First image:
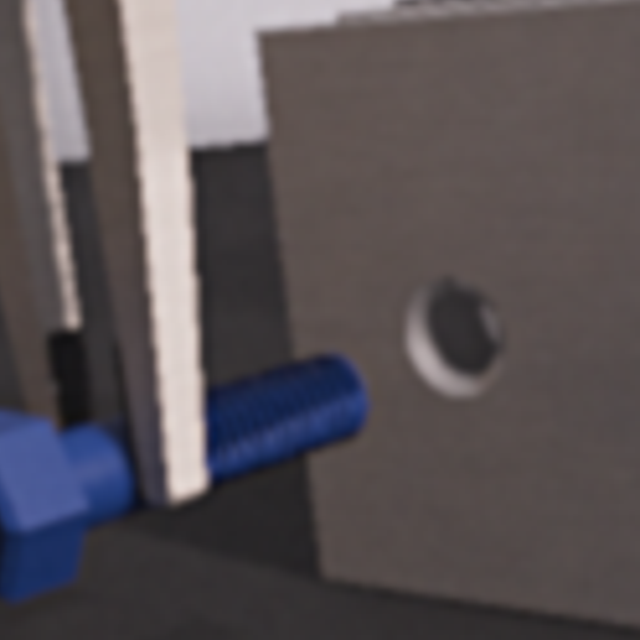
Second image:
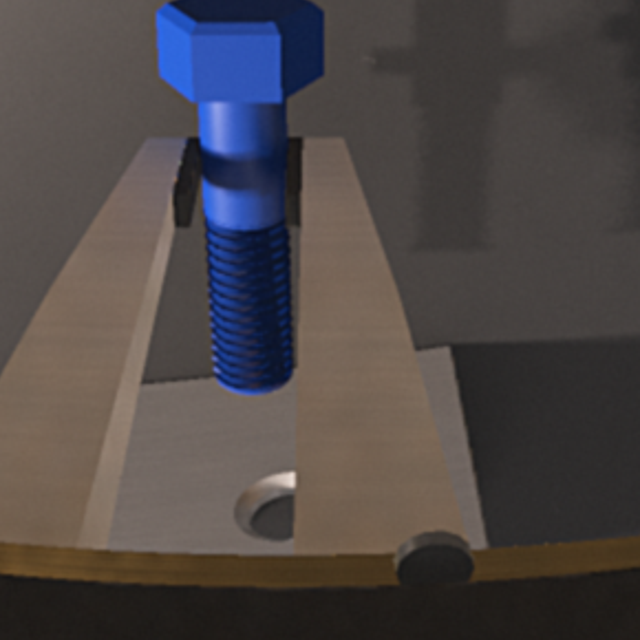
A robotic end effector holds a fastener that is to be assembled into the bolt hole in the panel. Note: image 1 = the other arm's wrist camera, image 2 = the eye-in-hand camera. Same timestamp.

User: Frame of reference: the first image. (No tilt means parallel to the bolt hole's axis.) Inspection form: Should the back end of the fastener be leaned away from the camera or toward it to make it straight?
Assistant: The back end should be leaned 8° toward the camera.
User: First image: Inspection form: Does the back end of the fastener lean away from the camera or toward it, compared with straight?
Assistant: The back end leans 8° away from the camera.
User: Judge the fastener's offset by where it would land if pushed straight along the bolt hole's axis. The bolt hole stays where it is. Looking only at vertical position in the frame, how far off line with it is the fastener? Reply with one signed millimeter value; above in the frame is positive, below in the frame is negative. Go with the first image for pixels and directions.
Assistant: -1.3 mm
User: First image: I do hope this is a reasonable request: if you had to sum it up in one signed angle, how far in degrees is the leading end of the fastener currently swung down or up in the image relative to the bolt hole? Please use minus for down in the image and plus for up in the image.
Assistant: -4°
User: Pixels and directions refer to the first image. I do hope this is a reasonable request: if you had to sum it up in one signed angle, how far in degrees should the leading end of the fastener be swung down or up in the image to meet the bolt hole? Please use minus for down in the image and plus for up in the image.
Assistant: +4°
